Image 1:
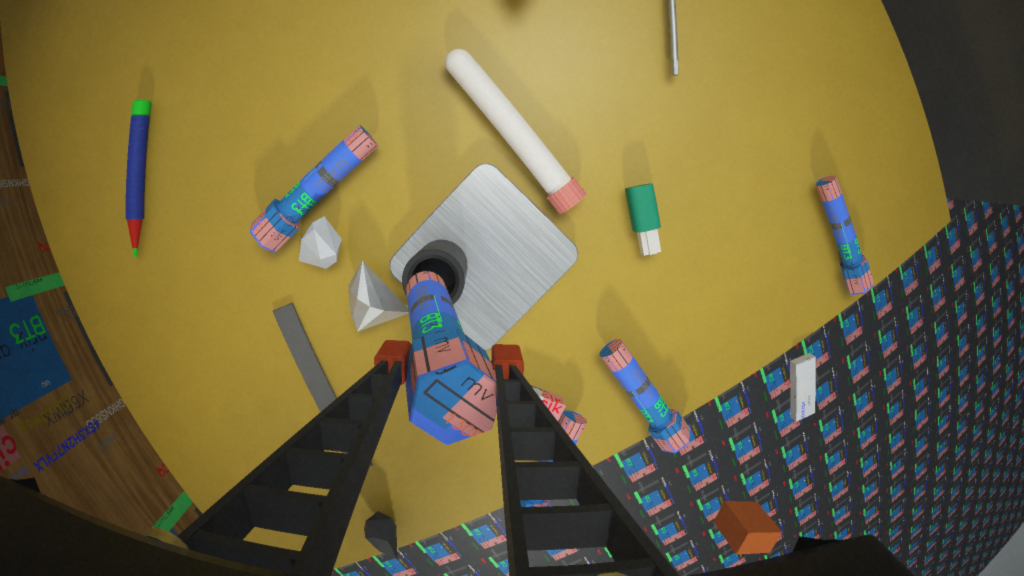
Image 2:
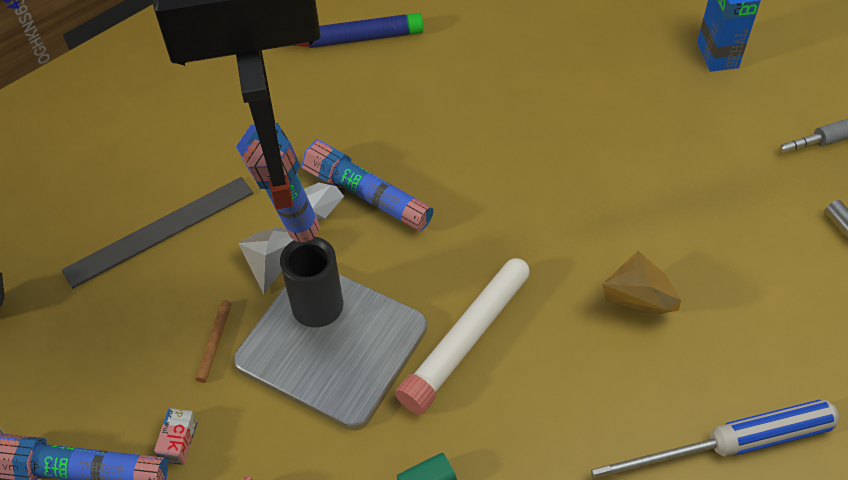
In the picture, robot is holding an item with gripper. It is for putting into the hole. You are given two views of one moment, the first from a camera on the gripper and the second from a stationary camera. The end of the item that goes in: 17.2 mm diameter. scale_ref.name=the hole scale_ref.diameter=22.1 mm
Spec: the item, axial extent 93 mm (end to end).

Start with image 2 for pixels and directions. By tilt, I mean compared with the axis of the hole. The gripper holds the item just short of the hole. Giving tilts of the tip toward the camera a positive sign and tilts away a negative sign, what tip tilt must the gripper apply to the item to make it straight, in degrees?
+11°
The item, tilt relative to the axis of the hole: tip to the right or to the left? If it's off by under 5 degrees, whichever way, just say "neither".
right
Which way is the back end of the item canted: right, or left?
It's canted left.
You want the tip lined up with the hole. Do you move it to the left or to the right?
left
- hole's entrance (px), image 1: [433, 280]
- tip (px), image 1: [426, 290]
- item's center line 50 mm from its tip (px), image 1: [438, 337]
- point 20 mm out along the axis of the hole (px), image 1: [428, 289]
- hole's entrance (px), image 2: [307, 258]
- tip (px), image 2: [303, 227]
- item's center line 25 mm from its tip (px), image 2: [293, 207]
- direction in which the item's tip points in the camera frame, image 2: [0.08, 0.39, 0.92]
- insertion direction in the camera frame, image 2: [0.02, 0.58, 0.82]
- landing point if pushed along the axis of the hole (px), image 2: [309, 257]
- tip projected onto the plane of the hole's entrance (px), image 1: [433, 278]
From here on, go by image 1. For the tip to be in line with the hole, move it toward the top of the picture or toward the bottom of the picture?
down
